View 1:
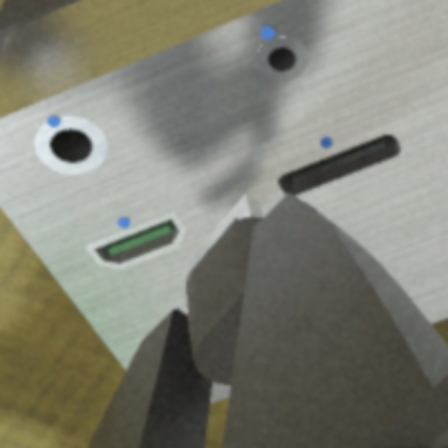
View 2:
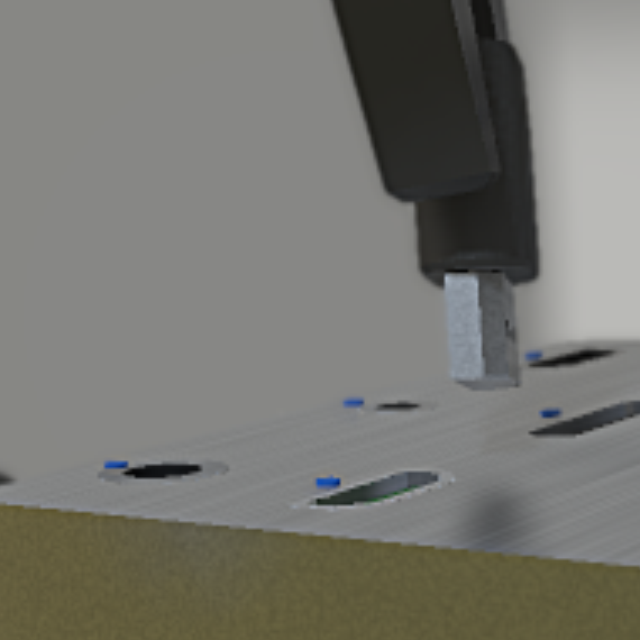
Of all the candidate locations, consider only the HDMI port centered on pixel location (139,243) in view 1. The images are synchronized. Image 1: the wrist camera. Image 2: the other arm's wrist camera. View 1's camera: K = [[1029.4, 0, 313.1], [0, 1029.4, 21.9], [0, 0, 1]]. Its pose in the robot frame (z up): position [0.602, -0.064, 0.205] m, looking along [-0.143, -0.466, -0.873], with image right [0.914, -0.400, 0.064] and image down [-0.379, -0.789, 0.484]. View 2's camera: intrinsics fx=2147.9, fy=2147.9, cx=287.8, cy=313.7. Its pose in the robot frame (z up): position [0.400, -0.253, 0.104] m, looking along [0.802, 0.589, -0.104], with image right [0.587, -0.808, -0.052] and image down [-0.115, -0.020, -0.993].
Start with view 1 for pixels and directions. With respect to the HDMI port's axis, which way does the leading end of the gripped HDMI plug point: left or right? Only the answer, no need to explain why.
left
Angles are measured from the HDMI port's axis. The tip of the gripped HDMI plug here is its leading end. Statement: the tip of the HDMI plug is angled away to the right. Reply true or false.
false
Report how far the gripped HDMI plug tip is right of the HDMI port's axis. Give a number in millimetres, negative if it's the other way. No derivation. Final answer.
14
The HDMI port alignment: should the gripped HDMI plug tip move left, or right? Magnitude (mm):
left, 14 mm
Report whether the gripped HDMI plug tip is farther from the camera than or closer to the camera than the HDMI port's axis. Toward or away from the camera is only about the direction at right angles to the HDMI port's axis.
closer
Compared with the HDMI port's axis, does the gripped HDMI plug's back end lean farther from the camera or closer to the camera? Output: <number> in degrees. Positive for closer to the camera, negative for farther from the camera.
11
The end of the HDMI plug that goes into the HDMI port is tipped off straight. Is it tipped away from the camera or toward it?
away
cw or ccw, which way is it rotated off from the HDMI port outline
ccw
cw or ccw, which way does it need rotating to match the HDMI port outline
cw
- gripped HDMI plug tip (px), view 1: (228, 232)
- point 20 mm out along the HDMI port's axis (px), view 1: (128, 334)
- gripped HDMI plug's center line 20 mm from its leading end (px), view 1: (241, 303)
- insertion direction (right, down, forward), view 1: [-0.06, -0.48, 0.87]
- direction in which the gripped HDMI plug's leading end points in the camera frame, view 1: [-0.16, -0.31, 0.94]
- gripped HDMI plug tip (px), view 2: (488, 384)
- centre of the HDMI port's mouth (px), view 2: (383, 489)
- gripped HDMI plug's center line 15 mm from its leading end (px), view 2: (476, 207)
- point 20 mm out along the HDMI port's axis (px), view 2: (371, 233)
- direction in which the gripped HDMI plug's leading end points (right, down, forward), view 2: [0.06, 0.99, -0.11]
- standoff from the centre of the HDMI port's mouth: 6 mm
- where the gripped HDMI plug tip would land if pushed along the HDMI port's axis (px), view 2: (491, 453)
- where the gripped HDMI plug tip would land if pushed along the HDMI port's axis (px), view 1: (229, 208)
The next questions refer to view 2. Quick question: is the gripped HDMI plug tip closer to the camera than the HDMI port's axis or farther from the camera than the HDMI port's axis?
farther
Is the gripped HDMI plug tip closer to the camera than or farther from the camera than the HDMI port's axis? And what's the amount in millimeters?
farther, 14 mm
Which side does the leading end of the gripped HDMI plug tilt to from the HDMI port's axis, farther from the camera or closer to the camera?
closer
